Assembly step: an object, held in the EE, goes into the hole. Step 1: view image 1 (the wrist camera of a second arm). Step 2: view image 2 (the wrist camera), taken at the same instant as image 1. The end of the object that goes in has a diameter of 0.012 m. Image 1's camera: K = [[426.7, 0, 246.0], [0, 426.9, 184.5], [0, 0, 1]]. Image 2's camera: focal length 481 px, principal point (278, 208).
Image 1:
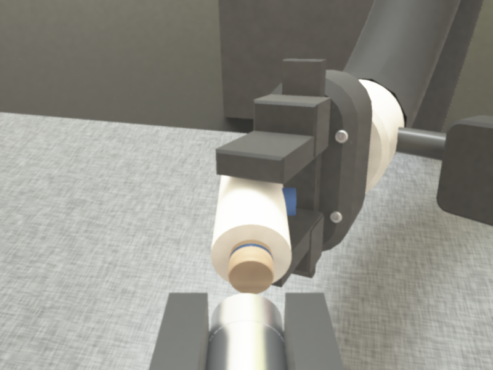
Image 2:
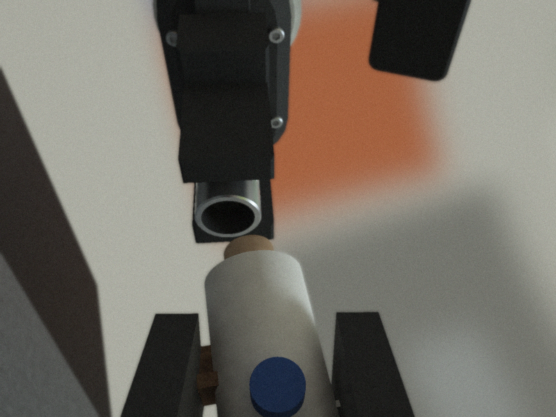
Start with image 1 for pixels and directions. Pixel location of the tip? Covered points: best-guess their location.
(251, 278)

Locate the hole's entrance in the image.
(246, 321)

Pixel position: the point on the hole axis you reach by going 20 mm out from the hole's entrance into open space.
(246, 273)

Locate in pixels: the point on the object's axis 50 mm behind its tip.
(251, 184)

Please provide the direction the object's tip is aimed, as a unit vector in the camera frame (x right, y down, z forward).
[-0.01, 0.48, -0.88]

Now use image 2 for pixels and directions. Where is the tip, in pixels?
(248, 249)

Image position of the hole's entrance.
(228, 218)

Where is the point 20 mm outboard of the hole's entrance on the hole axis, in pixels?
(228, 286)

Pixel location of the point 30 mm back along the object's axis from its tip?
(269, 370)

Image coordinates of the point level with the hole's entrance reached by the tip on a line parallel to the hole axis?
(246, 214)

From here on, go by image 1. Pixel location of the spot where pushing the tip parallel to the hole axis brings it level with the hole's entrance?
(251, 305)

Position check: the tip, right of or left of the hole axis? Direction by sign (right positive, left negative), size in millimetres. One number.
1.2

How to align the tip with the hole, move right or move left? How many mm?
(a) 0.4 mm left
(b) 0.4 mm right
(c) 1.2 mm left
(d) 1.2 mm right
c

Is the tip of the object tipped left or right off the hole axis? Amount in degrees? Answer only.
left, 0.8°

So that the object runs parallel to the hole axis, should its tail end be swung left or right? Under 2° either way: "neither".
neither

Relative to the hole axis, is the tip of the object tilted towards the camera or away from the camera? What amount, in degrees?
away, 6.3°

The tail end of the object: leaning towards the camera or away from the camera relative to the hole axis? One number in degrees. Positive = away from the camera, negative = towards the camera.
-6.3

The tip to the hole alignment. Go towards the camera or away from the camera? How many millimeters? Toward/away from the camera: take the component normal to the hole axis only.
away, 4.7 mm

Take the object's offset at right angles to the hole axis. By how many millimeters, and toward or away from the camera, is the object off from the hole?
4.7 mm toward the camera.

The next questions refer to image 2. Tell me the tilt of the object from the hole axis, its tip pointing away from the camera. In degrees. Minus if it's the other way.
1.0
